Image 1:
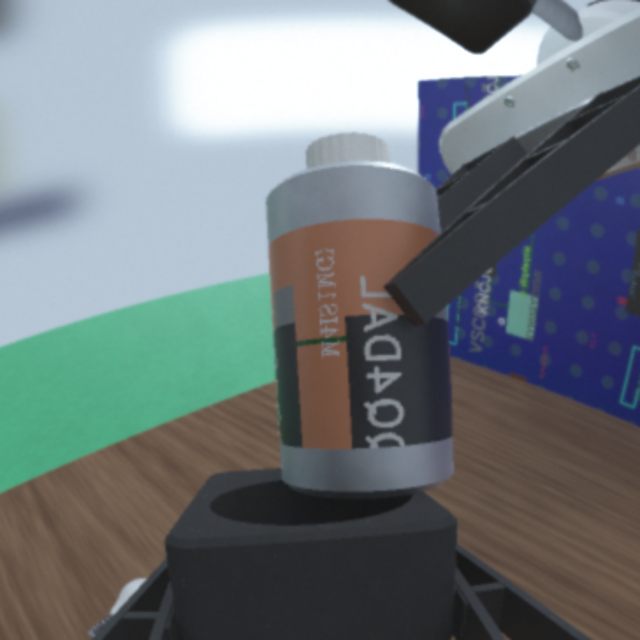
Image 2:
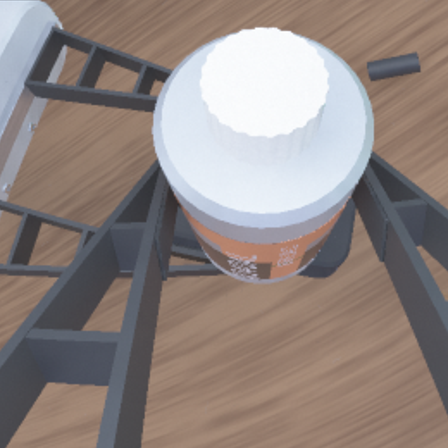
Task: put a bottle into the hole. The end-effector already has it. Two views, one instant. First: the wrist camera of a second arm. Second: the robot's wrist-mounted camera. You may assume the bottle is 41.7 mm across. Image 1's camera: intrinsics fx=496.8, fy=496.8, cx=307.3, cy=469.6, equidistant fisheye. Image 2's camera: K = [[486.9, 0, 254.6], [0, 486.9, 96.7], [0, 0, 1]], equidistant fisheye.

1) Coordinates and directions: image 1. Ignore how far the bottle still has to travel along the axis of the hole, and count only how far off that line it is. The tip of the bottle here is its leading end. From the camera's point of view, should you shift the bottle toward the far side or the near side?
The near side
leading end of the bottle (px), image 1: [368, 480]
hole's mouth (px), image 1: [310, 496]
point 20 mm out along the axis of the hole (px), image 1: [305, 404]
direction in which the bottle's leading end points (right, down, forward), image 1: [0.06, 0.98, 0.17]
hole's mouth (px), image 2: [235, 170]
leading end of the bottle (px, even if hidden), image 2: [261, 219]
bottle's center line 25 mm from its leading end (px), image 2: [262, 195]
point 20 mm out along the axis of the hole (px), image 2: [232, 145]
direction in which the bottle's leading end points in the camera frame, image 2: [0.01, 0.50, 0.87]
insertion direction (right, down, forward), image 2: [0.01, 0.50, 0.87]
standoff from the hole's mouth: 0.2 mm
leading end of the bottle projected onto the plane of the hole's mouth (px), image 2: [261, 220]
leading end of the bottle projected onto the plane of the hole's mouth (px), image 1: [368, 481]

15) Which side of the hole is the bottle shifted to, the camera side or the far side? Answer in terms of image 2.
The camera side, 17.6 mm.

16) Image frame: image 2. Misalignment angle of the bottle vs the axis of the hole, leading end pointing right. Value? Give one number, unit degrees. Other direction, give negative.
0

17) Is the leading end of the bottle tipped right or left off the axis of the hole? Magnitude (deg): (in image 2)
0 degrees

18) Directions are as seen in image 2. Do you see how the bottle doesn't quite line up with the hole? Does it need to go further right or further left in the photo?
It needs to go further left.
